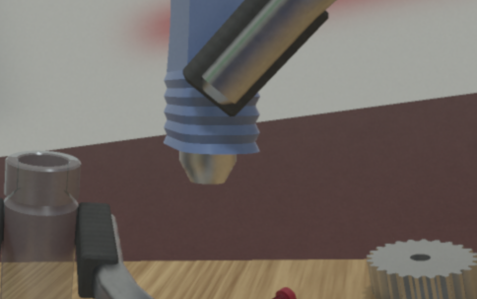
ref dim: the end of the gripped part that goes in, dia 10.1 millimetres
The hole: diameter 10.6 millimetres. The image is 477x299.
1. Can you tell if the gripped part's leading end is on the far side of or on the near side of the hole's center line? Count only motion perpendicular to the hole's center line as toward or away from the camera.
near side
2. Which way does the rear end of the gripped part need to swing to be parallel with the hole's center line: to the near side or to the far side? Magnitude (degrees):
near side, 6.8°
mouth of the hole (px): [43, 159]
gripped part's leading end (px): [207, 181]
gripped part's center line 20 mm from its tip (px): [208, 72]
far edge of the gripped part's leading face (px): [205, 178]
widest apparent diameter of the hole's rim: 51 px
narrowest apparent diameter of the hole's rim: 13 px
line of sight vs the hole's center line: 75.4°
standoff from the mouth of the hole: 1.1 mm
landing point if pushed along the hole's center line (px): [206, 186]
